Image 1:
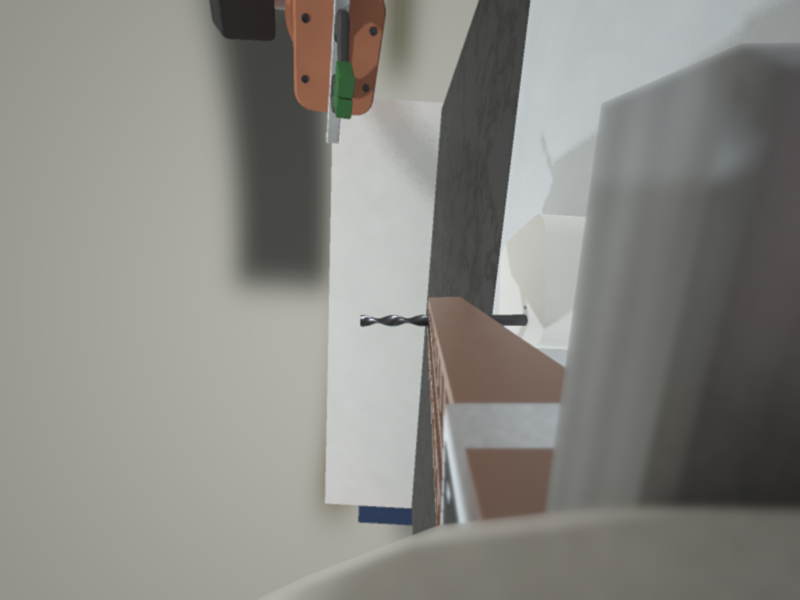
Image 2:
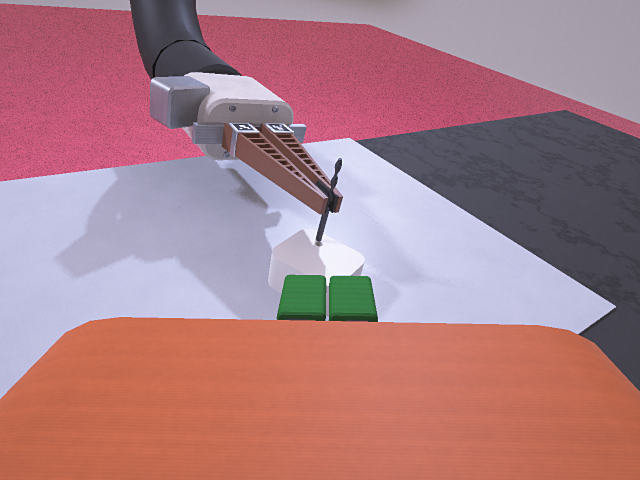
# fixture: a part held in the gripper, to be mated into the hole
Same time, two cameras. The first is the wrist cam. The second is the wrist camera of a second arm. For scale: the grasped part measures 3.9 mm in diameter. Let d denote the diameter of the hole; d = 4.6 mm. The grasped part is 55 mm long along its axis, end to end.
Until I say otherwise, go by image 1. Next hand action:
Swing the part's rear end 4° toward the top of the picture, pivoting on its leading end. Move the part 2.4 mm toward the top of the picture and 2.7 mm to the far side. Then slide it straight in.
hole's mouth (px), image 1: [524, 312]
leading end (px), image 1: [526, 320]
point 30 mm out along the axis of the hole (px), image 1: [435, 307]
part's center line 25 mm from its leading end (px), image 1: [450, 320]
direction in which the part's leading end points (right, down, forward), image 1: [1.00, -0.01, -0.01]
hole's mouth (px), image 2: [319, 243]
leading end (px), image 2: [318, 240]
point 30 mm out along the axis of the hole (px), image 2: [327, 201]
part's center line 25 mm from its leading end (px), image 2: [327, 205]
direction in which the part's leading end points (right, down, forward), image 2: [-0.22, 0.83, 0.51]
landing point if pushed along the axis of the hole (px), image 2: [318, 240]
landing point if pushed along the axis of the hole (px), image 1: [526, 320]
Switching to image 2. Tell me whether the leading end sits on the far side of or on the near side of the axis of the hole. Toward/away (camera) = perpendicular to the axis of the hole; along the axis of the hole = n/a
far side
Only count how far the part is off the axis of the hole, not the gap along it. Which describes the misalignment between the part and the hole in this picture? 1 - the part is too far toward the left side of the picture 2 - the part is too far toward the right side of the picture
1
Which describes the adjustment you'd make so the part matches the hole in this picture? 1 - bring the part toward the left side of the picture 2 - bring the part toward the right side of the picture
2
